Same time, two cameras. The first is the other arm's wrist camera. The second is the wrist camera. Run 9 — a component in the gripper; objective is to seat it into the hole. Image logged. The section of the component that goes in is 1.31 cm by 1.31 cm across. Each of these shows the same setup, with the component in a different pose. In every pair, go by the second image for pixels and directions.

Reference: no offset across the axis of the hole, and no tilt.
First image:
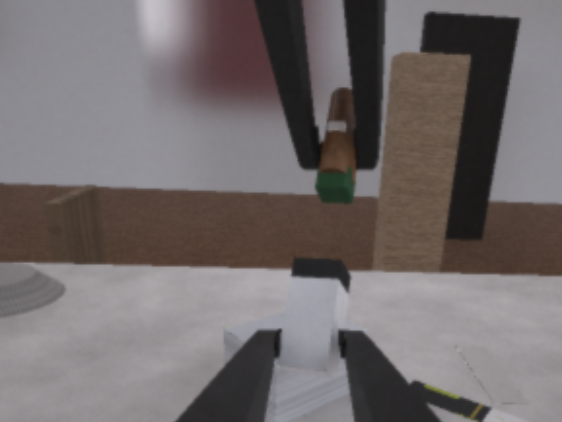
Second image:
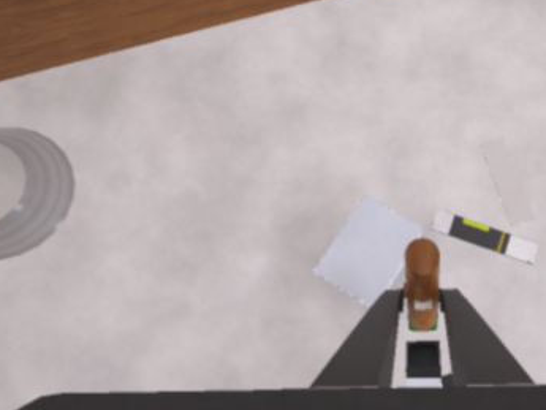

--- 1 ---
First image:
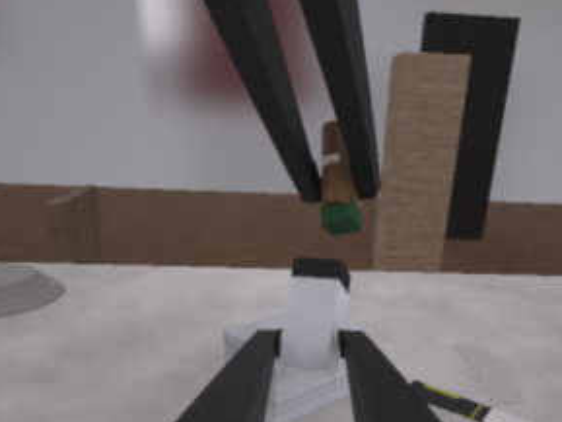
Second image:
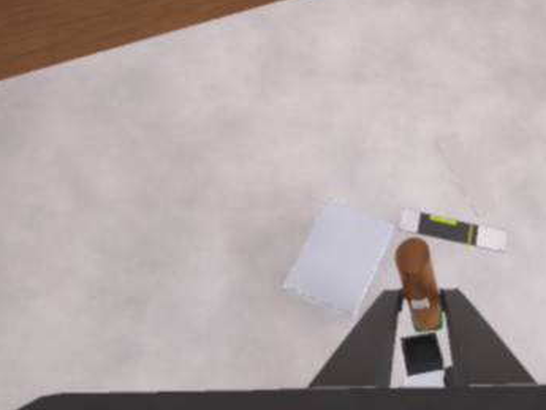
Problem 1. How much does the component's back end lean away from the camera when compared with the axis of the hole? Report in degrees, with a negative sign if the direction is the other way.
-1
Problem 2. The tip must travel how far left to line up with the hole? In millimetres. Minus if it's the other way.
4
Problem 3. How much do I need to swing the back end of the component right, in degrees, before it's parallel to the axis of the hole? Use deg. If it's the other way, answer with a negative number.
9
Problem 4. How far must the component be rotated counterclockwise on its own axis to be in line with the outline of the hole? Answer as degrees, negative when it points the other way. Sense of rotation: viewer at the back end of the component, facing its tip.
11

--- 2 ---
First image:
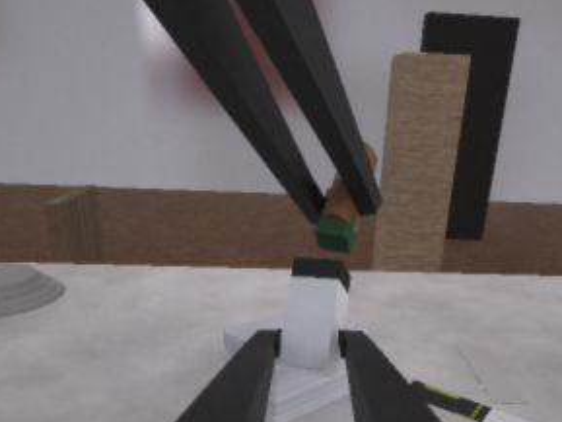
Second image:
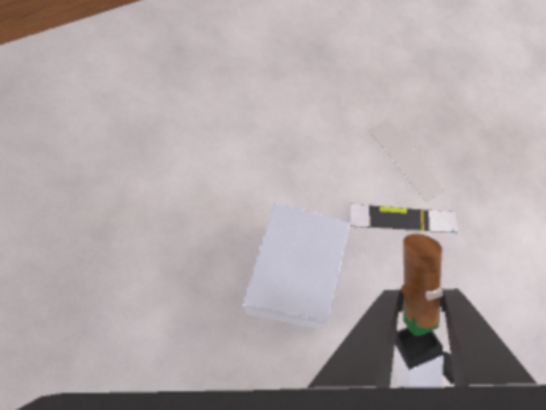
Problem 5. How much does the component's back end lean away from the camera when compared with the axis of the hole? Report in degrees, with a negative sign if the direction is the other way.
11
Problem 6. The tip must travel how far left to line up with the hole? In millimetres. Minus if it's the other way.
2
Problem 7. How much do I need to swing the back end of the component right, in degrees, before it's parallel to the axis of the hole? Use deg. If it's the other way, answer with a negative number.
-2
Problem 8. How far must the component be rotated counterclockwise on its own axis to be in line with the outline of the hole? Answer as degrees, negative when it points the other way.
-3

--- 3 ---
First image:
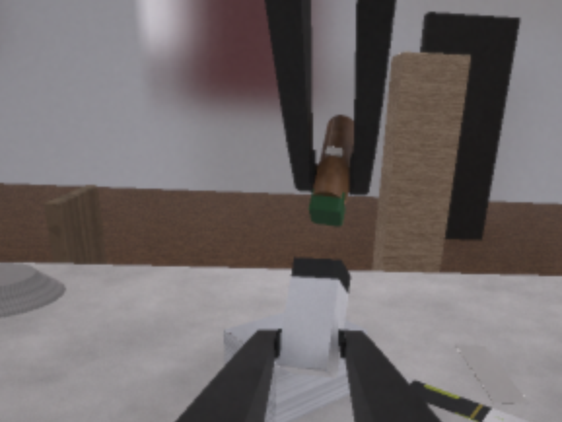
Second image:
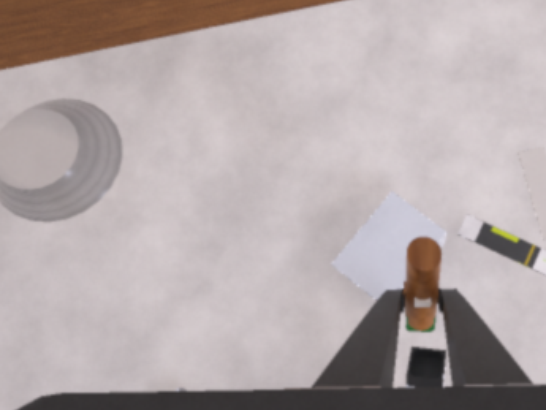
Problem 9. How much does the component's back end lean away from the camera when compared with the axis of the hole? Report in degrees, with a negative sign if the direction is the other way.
2
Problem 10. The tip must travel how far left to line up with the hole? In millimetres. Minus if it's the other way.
-3
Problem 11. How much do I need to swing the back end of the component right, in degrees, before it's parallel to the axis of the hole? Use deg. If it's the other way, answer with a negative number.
-2
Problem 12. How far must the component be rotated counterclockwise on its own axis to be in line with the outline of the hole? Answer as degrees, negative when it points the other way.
-8

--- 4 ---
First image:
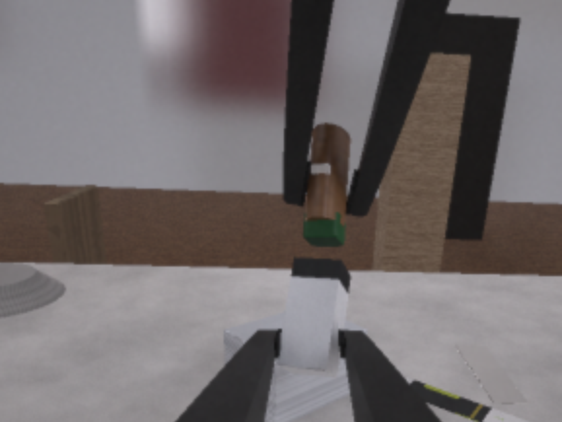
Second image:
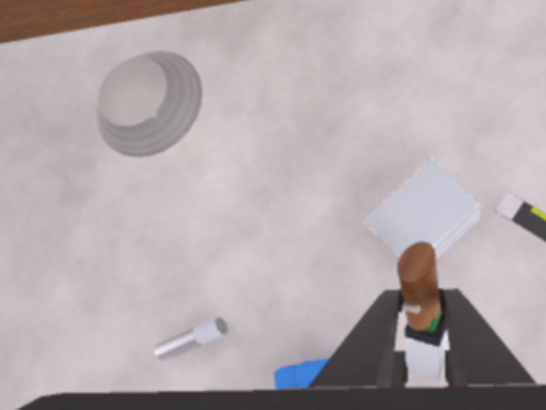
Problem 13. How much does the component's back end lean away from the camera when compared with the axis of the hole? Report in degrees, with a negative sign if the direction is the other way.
-6
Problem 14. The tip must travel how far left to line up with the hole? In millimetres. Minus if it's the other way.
-1
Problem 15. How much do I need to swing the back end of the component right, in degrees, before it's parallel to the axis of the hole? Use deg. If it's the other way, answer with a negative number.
4
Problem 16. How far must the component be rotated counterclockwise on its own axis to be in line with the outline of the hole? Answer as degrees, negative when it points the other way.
2

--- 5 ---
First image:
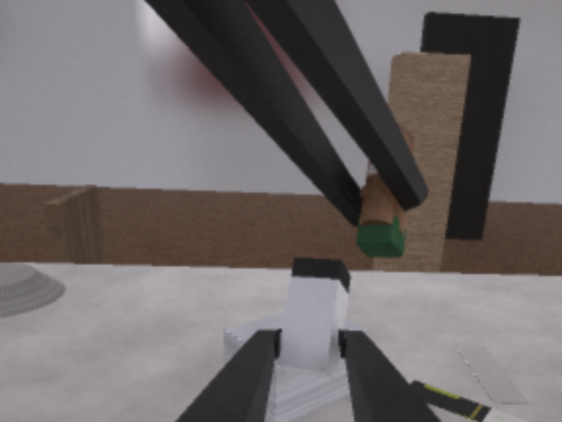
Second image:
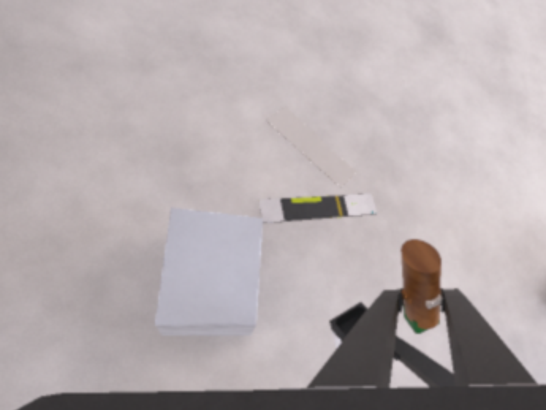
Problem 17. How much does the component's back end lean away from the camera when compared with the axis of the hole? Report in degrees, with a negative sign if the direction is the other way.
0
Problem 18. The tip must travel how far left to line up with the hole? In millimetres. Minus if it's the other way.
30
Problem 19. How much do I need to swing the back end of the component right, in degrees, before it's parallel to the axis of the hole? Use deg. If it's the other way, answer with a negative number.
0
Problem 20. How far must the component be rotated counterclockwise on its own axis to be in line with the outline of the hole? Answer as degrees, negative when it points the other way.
10
